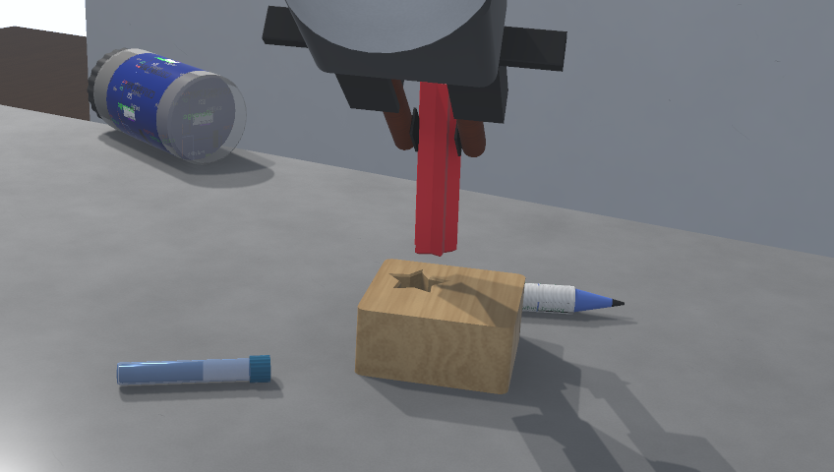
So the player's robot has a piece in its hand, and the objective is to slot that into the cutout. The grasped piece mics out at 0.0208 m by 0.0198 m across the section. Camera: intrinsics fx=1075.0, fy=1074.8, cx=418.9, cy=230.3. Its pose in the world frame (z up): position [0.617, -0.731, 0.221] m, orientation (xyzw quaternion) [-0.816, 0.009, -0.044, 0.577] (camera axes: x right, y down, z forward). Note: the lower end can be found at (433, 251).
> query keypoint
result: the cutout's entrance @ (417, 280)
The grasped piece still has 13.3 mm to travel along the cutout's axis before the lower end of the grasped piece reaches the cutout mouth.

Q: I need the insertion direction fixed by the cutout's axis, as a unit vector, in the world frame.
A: [0.00, 0.00, -1.00]
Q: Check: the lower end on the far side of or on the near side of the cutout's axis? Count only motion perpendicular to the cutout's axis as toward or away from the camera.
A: Far side
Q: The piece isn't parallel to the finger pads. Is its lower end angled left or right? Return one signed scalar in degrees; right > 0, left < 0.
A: 2
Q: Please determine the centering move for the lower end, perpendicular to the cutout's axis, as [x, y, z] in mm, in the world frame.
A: [-7.2, -4.9, 0.0]
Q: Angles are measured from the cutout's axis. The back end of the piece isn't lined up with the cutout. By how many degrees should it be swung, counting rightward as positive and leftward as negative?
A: +2°
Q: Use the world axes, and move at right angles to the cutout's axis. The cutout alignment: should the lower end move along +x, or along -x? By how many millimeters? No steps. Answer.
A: -x, 7 mm
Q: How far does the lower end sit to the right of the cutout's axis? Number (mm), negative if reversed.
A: 7
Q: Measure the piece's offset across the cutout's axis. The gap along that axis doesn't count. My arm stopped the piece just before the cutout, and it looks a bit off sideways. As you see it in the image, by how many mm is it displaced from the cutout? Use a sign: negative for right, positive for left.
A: -7 mm
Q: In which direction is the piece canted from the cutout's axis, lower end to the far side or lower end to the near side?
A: Near side
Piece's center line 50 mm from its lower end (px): (437, 147)
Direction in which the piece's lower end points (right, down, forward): [-0.03, 0.96, 0.28]
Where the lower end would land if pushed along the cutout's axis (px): (431, 277)
